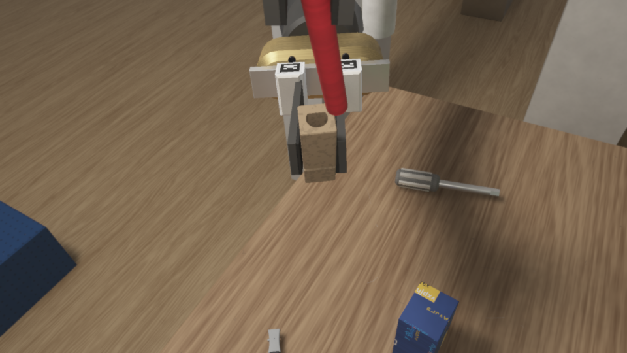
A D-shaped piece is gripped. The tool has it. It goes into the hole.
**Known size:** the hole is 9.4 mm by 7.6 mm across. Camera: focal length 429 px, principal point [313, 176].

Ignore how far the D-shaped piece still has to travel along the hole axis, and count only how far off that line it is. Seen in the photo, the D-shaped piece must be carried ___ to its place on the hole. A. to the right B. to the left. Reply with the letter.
B

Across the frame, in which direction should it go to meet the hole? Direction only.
left

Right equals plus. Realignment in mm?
-8.0 mm

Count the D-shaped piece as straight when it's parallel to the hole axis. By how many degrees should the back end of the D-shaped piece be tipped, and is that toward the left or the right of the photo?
7°, toward the right.

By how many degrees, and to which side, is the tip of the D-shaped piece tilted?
7° to the right

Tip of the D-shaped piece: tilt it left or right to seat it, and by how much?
Left by 7°

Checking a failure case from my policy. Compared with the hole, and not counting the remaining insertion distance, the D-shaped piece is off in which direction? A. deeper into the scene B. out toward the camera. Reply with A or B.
B

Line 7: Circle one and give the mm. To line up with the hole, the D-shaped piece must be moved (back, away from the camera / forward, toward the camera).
Back, away from the camera, 6.2 mm

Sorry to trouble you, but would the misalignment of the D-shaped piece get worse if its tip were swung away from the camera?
Yes

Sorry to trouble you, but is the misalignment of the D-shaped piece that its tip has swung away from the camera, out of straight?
Yes
